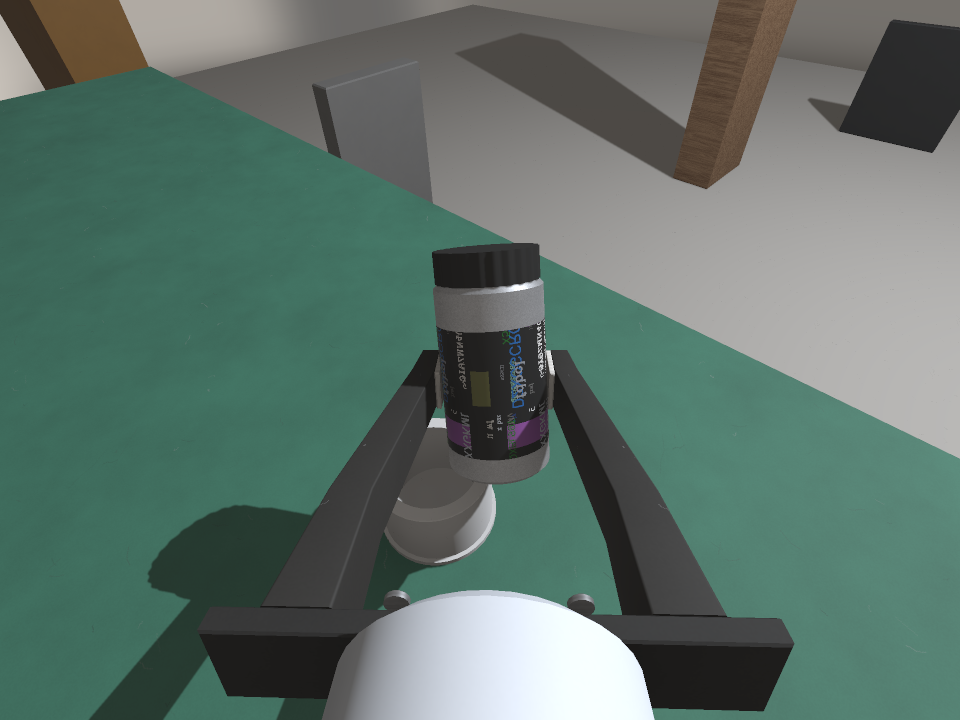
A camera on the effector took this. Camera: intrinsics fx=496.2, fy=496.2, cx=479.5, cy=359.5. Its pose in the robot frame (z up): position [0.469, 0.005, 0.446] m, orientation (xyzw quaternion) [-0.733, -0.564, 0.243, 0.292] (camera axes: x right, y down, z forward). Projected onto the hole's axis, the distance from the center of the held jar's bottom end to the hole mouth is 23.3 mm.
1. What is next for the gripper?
Tilt the held jar's tail end 29° toward the viewer, pivoting on its leading end. Move the held jar 31 mm to the left and 17 mm away from the viewer. Then slide it straight in.
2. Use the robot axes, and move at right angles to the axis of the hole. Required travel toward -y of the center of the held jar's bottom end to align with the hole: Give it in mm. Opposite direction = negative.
+28
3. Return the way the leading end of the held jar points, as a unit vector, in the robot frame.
[0.48, -0.07, -0.88]
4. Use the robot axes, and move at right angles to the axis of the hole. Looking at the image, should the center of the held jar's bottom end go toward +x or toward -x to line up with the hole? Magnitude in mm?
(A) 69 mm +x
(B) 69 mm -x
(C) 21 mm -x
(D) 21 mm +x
C
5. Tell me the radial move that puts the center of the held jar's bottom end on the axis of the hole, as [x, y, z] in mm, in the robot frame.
[-20.9, -28.1, 0.0]
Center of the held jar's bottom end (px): (499, 460)
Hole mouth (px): (431, 465)
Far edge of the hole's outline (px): (429, 427)
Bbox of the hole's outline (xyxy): [384, 427, 478, 508]
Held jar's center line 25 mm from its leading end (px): (495, 406)
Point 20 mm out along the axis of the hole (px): (427, 440)
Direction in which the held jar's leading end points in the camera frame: [0.07, 0.96, 0.28]
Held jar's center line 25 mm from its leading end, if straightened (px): (499, 425)
